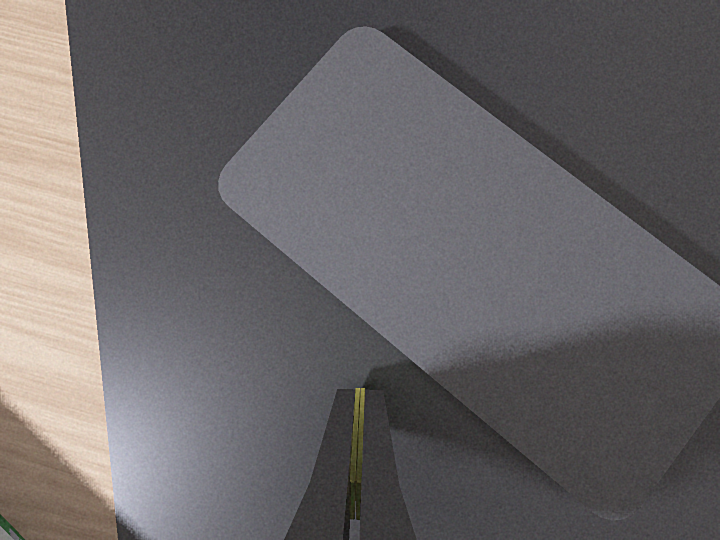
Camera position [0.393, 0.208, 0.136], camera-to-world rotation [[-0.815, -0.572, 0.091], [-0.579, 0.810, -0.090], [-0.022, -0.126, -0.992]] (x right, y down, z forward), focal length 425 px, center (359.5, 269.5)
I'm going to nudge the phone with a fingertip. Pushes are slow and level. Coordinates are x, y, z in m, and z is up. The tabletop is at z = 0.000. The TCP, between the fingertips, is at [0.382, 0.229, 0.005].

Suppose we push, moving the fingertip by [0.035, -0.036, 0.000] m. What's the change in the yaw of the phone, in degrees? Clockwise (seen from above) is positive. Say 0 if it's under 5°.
14

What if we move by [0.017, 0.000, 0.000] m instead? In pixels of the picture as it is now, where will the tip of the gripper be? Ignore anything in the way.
[313, 369]
